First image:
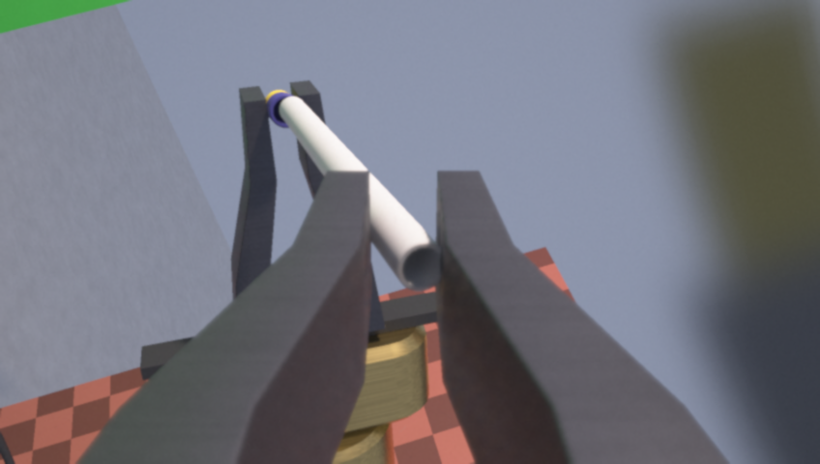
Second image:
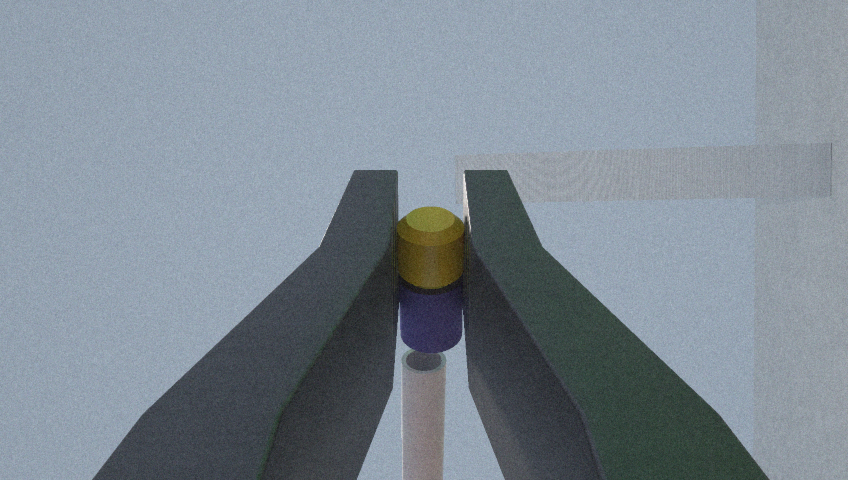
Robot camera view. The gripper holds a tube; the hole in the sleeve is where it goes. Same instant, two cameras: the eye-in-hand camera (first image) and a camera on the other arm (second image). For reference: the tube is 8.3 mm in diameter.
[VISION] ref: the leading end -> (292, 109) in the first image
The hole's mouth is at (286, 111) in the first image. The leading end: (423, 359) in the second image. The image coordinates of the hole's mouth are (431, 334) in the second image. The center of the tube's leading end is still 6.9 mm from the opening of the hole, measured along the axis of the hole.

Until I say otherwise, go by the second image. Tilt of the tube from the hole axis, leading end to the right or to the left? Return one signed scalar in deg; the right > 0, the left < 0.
1.1

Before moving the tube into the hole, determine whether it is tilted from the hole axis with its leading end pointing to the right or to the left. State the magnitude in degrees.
Right, 1.1°

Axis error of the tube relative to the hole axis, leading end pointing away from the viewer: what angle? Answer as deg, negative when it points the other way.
5.4

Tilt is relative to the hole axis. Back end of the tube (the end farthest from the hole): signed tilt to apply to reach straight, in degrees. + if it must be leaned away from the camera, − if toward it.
5.4°

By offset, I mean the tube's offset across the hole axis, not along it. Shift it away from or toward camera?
Toward

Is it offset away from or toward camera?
Away
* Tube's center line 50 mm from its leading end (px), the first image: (321, 144)
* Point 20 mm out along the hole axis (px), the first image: (293, 117)
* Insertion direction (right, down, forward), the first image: [-0.27, -0.25, 0.93]
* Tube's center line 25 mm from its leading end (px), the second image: (422, 462)
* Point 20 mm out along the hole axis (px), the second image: (431, 414)
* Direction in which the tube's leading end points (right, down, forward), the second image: [0.01, -0.88, -0.47]
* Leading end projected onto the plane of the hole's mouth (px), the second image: (423, 330)
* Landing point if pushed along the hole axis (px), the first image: (290, 107)
